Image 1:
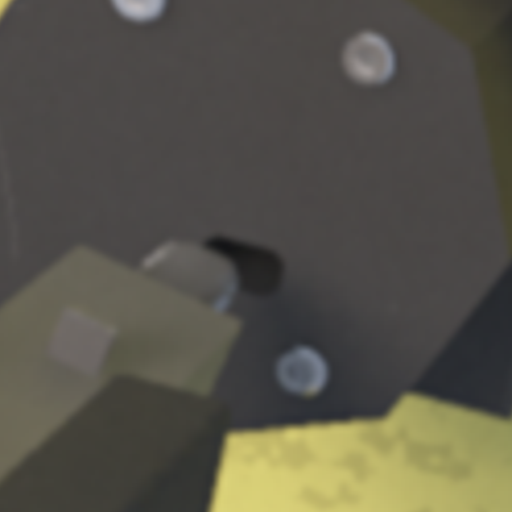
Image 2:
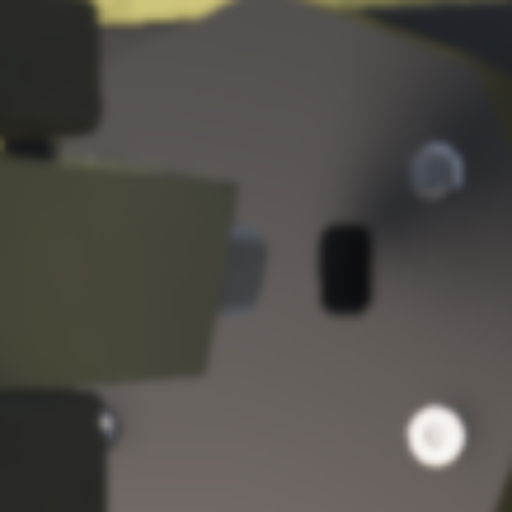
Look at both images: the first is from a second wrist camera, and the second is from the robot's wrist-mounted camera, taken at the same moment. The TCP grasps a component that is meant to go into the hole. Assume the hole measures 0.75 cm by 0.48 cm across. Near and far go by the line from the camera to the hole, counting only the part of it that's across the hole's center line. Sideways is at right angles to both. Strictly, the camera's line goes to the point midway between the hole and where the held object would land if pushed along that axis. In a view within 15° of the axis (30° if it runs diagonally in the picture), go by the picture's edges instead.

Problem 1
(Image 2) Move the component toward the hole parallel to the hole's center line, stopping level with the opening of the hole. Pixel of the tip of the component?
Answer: x=298, y=270

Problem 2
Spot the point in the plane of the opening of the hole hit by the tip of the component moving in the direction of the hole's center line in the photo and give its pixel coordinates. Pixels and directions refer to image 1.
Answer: x=249, y=225

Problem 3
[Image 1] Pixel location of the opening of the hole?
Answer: x=241, y=266

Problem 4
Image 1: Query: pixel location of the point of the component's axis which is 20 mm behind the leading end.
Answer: x=99, y=365

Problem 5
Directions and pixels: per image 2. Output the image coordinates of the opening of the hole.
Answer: x=345, y=269

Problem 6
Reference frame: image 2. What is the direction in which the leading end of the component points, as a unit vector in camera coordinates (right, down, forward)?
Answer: [0.39, 0.03, 0.92]

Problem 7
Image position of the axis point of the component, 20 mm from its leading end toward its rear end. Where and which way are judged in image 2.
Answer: x=122, y=268

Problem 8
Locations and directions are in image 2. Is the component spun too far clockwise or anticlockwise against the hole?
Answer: clockwise

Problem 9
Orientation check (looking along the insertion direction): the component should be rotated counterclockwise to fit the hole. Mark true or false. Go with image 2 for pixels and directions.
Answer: True

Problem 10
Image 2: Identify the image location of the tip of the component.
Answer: x=248, y=270

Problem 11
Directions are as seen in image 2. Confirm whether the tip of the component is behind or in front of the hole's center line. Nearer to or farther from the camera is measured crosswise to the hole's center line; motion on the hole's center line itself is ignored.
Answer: Behind

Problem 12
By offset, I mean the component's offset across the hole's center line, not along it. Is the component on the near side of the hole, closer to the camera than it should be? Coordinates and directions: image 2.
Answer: No

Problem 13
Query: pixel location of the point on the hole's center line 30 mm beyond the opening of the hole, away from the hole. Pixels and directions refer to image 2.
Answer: x=172, y=267

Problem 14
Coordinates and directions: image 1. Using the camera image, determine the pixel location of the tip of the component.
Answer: x=206, y=265

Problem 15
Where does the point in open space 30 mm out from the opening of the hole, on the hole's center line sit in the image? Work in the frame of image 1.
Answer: x=88, y=415

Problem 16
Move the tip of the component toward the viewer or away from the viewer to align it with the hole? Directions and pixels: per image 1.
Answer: Away
